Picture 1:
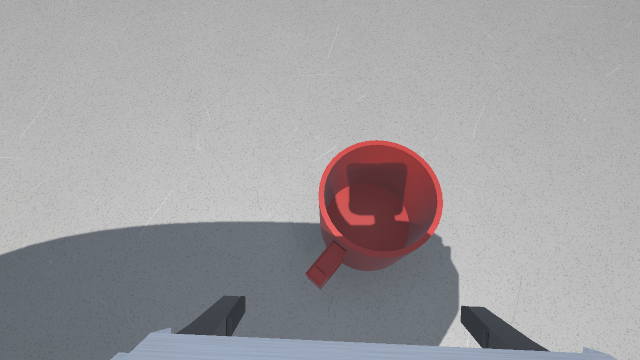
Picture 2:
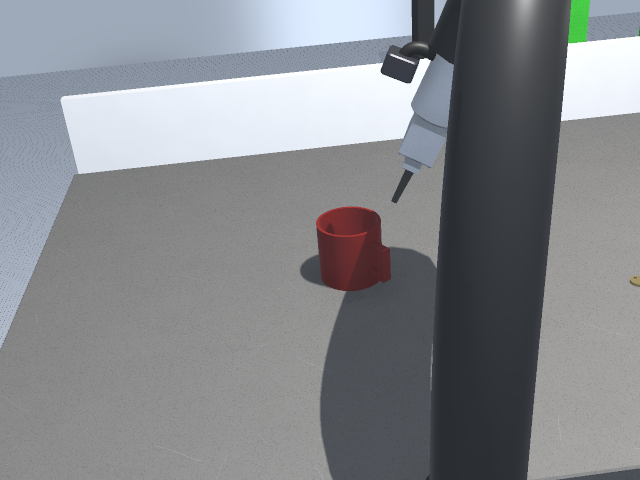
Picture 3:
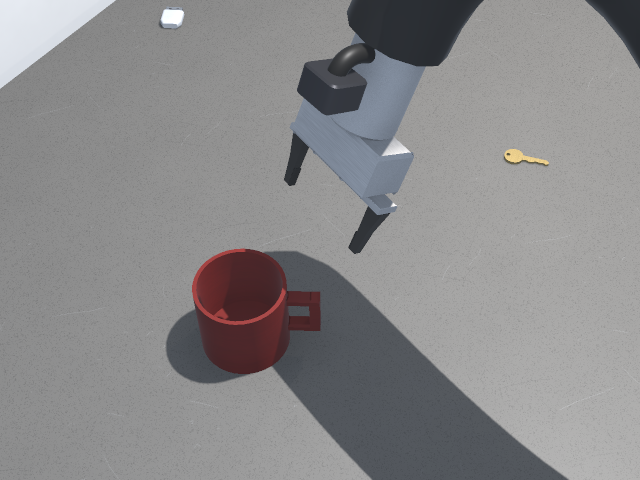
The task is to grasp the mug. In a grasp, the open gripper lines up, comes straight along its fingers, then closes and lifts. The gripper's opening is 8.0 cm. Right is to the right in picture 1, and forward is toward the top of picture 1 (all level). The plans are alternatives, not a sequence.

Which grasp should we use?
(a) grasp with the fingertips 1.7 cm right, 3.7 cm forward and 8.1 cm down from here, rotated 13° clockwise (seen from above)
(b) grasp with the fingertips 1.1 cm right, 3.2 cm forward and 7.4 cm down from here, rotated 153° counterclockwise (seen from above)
(a)

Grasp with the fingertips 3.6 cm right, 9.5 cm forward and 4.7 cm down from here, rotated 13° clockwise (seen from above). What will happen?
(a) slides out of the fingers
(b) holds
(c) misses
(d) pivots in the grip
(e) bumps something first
c

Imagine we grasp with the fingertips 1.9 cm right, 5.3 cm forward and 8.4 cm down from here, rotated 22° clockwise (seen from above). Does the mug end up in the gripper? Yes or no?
Yes

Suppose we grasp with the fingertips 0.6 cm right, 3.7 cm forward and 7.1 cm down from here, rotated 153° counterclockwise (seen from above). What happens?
It slips out as the fingers close.

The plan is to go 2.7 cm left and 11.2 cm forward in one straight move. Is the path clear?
Yes.

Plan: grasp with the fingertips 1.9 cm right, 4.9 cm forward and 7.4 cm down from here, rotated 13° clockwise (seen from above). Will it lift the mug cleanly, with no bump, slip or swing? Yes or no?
Yes
